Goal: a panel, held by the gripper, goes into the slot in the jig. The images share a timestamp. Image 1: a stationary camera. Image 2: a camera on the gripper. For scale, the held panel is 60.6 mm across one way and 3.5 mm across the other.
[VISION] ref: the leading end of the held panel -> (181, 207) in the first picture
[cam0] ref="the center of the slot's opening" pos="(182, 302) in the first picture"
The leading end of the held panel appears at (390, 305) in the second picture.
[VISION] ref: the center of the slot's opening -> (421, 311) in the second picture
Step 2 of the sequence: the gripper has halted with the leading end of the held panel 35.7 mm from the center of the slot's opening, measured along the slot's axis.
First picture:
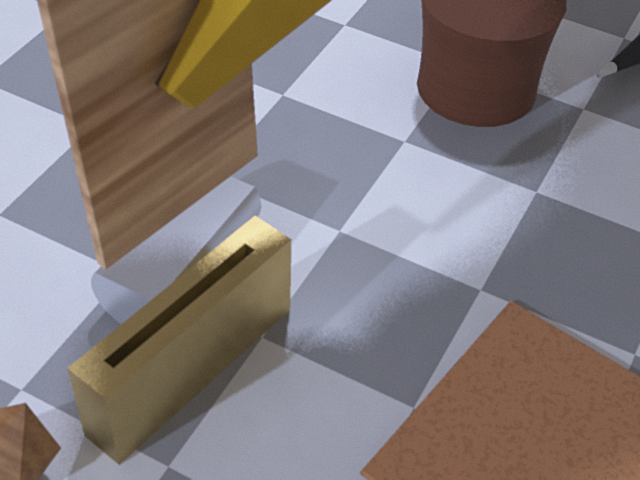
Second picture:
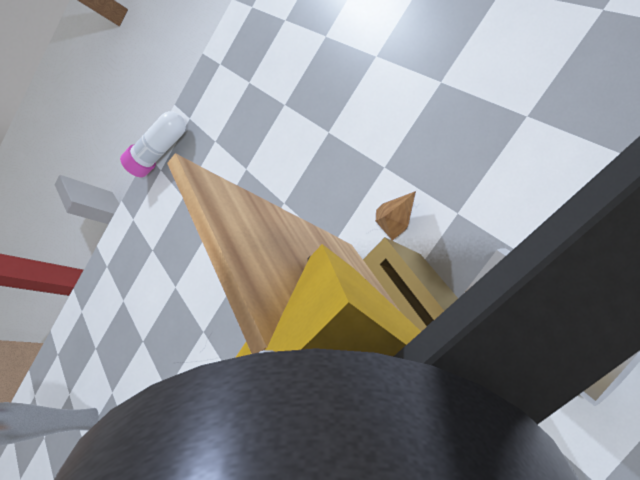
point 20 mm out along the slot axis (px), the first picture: (178, 259)
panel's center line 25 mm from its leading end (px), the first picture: (172, 140)
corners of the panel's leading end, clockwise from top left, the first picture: (97, 264), (249, 151), (257, 156), (106, 270)
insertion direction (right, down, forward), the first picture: [-0.03, 0.67, 0.74]
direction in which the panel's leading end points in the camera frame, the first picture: [0.01, 0.70, 0.71]
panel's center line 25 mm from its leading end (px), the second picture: (353, 292)
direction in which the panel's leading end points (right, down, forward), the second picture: [0.58, 0.28, 0.77]
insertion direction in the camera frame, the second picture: [0.62, 0.24, 0.74]
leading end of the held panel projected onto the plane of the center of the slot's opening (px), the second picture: (433, 317)
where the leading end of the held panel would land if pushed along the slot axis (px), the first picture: (189, 287)
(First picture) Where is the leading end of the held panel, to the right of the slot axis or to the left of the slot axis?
right
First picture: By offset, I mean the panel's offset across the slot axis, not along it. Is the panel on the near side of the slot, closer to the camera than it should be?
No
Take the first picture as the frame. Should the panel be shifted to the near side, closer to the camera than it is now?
Yes
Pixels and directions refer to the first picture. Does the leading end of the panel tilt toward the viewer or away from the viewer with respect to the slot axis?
toward
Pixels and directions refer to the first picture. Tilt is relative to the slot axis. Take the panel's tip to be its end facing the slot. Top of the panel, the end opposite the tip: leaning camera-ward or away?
Away
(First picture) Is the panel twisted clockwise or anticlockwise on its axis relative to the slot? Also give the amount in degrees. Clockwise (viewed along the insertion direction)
0 degrees
